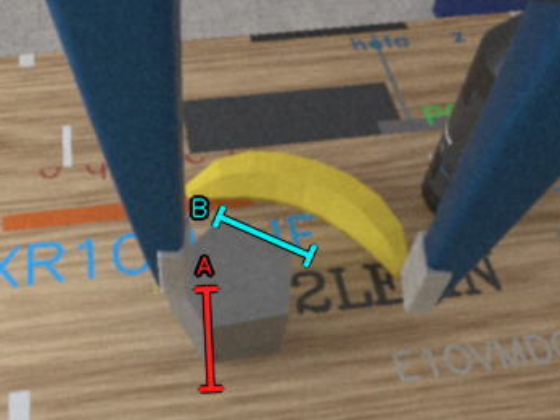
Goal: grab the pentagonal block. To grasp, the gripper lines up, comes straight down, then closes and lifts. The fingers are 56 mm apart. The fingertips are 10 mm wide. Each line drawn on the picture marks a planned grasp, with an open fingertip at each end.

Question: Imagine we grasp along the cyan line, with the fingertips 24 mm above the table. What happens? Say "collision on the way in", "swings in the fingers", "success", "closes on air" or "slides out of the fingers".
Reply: closes on air
